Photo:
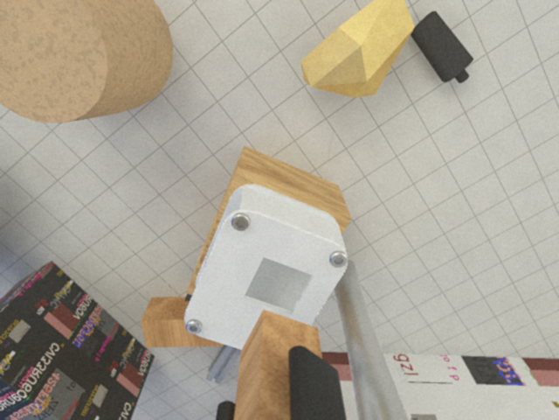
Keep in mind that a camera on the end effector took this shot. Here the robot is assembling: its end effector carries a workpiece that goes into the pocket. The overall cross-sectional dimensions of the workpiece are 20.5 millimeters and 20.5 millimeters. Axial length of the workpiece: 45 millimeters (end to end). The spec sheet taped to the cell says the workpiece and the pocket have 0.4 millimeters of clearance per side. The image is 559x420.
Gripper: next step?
Shift the workpiece 6.7 mm nearer to the camera. Then slide it straight in.
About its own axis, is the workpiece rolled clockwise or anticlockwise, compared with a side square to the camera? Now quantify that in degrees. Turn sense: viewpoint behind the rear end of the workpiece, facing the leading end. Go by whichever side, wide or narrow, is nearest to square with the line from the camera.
clockwise, 24°
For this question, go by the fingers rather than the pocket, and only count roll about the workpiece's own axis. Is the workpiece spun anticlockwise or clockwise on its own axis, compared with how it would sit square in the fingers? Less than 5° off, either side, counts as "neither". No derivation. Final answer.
anticlockwise
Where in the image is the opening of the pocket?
(278, 287)
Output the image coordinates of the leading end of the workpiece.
(278, 339)
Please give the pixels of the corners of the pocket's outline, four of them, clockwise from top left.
(263, 257), (314, 275), (291, 314), (243, 298)
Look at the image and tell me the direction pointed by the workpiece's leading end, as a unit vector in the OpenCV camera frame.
[-0.01, -0.43, 0.90]
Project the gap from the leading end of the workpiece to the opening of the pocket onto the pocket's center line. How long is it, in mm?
20.5 mm
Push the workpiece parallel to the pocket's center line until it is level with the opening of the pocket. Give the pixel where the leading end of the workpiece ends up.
(278, 300)
